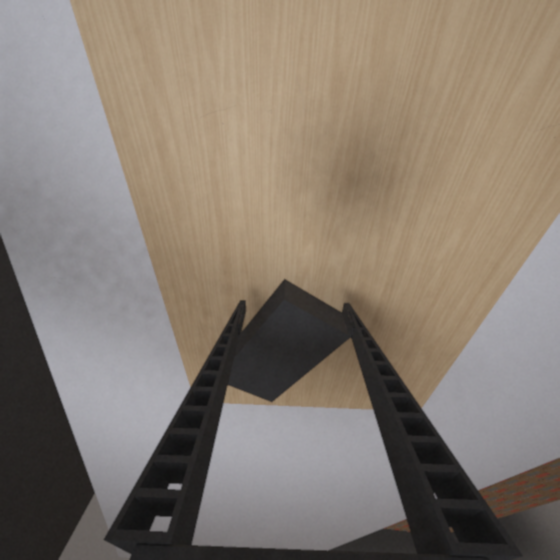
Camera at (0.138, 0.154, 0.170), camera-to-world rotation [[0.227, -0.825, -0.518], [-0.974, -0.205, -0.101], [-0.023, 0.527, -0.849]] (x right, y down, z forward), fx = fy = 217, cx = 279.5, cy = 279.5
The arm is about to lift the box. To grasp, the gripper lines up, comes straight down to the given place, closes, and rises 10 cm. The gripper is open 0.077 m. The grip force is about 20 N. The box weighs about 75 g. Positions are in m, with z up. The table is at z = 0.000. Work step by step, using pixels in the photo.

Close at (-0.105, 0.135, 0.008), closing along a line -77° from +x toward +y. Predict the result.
Open fingertips: (221, 376) and (284, 377)
Their height above the table: 0.008 m
Way in: clear.
The fingers overlap it by 0.025 m from their tips.
They only catch its edge, so the first finger pushes it aside.
Answer: A finger catches its edge, and pushes it aside.
